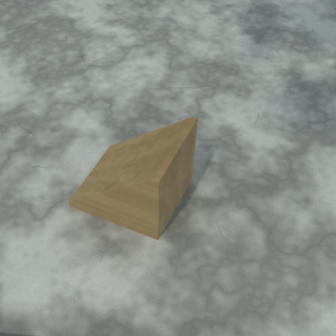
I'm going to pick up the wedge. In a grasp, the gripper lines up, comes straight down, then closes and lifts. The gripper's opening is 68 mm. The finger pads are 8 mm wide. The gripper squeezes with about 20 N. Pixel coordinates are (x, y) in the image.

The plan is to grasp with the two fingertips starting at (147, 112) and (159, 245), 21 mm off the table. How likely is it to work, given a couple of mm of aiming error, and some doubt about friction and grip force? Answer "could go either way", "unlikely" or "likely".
could go either way
